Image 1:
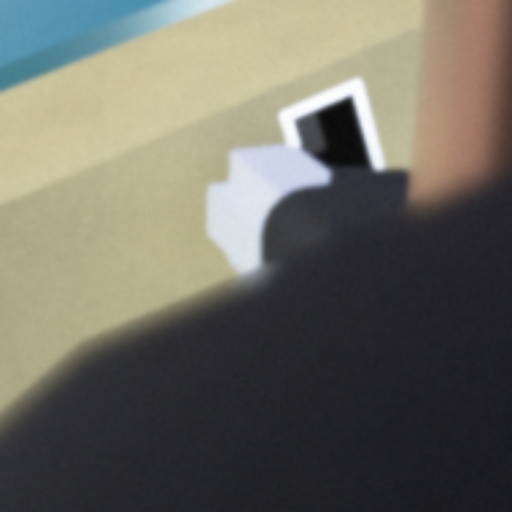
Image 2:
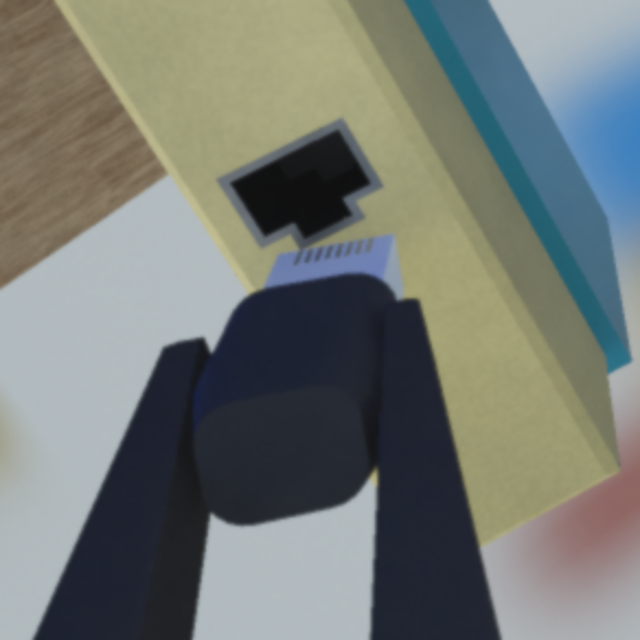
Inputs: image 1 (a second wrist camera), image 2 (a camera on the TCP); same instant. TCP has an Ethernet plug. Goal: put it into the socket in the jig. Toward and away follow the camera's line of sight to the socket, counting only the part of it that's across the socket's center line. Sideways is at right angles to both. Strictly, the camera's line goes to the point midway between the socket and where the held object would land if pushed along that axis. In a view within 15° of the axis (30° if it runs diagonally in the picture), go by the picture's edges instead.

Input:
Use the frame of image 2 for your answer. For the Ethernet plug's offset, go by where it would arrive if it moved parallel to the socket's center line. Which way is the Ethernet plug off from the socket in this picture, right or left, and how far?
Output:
Right, 7 mm
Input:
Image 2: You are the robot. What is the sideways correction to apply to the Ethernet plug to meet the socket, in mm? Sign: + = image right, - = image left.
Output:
-7 mm
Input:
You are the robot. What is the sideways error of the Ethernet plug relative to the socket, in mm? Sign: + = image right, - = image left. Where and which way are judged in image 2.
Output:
+7 mm
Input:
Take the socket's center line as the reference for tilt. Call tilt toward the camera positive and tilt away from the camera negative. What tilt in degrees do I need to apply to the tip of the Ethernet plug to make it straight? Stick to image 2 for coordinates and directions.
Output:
+2°
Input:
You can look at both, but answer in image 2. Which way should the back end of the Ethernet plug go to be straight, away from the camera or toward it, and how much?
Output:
Away from the camera, 2 degrees.
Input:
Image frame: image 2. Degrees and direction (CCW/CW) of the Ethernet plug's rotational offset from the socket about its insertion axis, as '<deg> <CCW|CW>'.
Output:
19 CW
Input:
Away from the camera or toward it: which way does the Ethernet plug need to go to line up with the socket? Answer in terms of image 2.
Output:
toward
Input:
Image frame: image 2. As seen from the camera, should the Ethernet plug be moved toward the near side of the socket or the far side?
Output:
near
